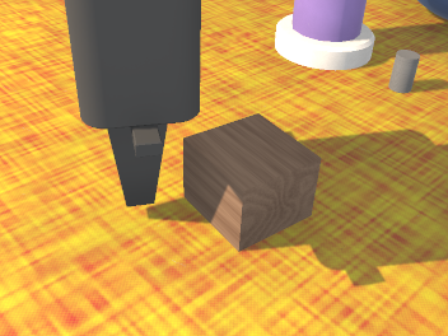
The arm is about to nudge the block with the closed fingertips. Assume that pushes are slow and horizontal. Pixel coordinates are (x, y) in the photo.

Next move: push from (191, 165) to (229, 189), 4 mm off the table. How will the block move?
It slides along with almost no turn.
